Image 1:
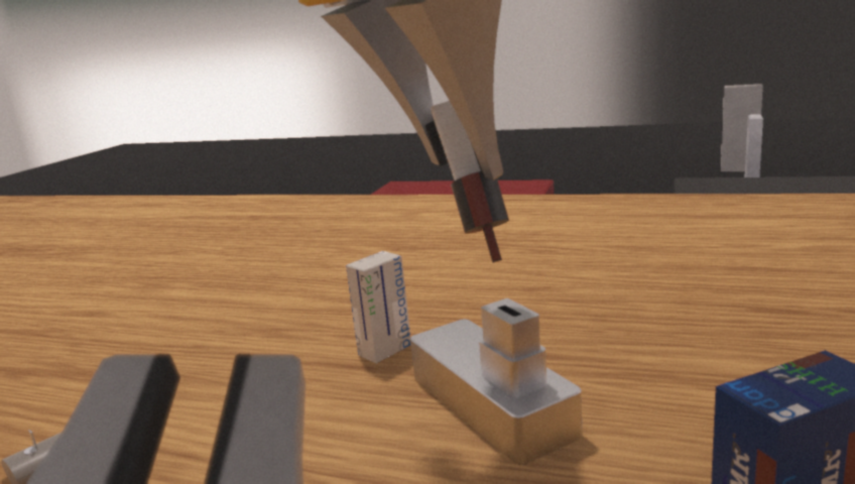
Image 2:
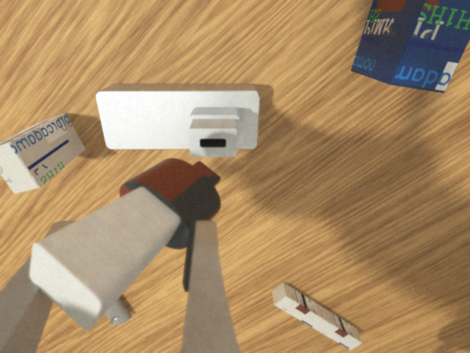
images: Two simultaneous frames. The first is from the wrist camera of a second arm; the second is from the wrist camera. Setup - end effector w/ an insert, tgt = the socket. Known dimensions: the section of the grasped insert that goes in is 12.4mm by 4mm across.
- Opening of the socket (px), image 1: (509, 310)
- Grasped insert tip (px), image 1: (497, 261)
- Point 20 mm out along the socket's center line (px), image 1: (506, 266)
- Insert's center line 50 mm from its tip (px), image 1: (463, 146)
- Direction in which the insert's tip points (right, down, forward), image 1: [0.27, 0.96, -0.09]
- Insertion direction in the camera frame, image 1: [0.09, 0.95, 0.31]
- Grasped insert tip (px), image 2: (208, 172)
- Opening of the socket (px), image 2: (212, 143)
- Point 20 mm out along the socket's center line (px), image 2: (210, 160)
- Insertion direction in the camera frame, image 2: [0.00, -0.46, 0.89]
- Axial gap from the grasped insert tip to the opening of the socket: 23 mm
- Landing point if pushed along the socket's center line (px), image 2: (211, 150)
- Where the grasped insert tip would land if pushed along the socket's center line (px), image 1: (500, 312)
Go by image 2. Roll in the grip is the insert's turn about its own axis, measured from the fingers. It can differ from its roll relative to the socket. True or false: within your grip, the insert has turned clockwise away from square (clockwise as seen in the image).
True
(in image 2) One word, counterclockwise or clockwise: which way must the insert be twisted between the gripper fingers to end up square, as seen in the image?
counterclockwise
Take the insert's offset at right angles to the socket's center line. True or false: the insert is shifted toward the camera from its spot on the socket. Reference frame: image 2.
False
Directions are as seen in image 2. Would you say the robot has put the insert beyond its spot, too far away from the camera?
Yes
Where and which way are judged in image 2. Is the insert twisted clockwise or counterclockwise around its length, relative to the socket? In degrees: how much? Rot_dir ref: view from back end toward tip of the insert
Clockwise, 30 degrees
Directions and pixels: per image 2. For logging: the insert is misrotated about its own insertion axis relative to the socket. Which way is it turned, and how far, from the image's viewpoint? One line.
clockwise 30 degrees
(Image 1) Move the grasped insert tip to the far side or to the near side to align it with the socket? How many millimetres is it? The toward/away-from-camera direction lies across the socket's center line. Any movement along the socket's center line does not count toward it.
Far side, 2 mm
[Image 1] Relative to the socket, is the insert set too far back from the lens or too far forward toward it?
Too far forward toward the lens, 2 mm.
